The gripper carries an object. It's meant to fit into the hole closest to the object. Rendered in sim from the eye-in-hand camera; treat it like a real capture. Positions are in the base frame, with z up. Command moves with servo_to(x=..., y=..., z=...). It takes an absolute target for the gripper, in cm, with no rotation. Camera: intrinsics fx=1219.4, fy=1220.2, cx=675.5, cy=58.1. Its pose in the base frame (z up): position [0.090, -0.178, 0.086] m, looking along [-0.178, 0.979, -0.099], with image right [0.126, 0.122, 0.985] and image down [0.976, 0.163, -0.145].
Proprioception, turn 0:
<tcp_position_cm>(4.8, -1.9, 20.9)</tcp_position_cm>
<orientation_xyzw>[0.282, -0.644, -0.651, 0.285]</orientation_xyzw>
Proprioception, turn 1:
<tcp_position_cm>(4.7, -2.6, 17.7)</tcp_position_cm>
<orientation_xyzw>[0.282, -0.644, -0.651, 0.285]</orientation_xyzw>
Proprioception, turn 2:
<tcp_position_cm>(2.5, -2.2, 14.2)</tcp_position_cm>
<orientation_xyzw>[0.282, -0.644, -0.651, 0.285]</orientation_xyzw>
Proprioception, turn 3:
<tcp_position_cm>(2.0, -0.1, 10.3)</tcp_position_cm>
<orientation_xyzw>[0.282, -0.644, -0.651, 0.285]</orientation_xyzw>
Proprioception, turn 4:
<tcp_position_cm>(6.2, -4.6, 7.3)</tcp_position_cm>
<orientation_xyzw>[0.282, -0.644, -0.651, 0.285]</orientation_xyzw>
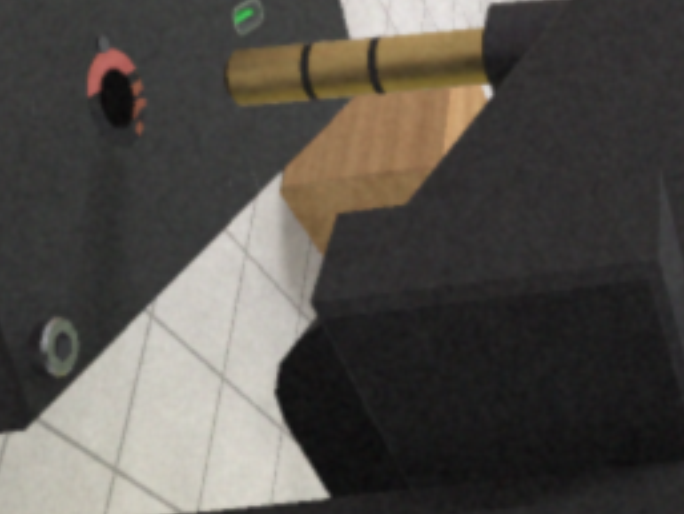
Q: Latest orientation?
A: [0.282, -0.644, -0.651, 0.285]
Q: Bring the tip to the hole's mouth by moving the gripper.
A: servo_to(x=6.2, y=-4.6, z=5.9)
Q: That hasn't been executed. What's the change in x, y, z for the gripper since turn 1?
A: (1.5, -2.0, -10.4)
